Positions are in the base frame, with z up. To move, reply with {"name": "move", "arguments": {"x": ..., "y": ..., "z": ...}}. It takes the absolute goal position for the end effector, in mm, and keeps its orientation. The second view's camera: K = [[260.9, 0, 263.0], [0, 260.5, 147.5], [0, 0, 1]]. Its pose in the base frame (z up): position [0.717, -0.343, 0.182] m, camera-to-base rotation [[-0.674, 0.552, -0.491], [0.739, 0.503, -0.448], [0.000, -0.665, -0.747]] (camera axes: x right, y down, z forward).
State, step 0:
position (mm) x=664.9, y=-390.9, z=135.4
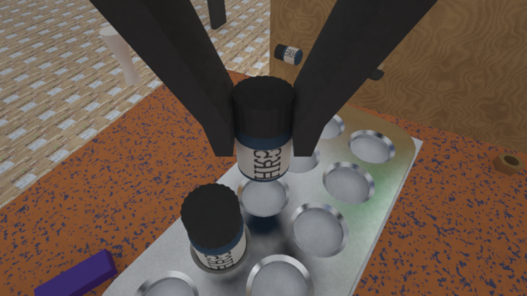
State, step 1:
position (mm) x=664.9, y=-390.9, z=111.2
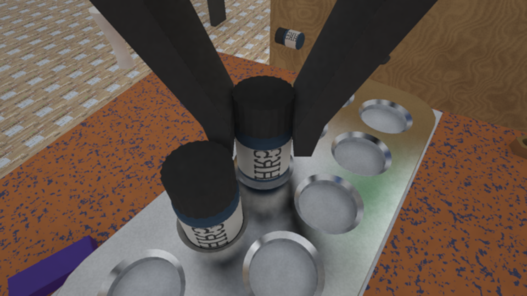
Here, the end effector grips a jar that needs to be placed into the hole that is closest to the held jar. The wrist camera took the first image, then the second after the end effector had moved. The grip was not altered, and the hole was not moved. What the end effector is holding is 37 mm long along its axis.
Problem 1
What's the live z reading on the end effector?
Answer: 111.2 mm
